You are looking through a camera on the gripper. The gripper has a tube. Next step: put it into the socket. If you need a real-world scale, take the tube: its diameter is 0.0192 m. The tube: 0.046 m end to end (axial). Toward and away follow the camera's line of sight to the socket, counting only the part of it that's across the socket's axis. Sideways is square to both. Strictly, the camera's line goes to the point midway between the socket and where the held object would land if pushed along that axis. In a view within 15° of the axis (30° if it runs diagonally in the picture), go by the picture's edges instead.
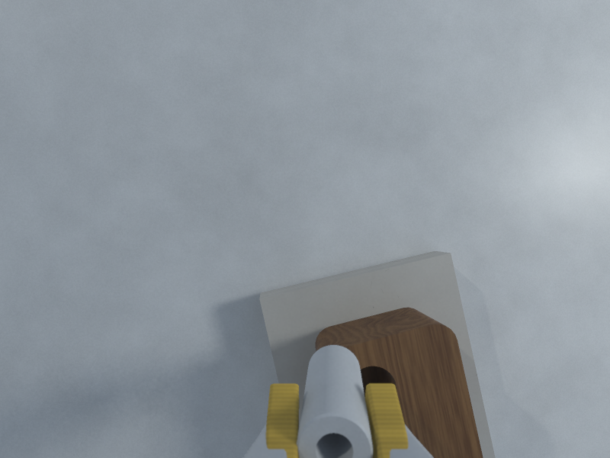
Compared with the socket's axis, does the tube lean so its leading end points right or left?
Right
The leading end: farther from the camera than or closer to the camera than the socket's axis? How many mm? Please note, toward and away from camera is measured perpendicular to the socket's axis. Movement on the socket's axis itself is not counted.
19.0 mm closer
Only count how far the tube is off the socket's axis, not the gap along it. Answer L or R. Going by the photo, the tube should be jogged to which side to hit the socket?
R
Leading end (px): [334, 370]
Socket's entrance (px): [372, 391]
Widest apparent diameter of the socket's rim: 51 px
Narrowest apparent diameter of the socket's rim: 49 px
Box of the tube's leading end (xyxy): [308, 345, 360, 395]
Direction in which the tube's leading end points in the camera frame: [0.07, -0.07, 0.99]
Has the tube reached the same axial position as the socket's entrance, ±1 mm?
No
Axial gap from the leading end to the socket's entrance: 8.9 mm
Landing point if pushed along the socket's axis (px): [330, 361]
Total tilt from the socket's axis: 10°
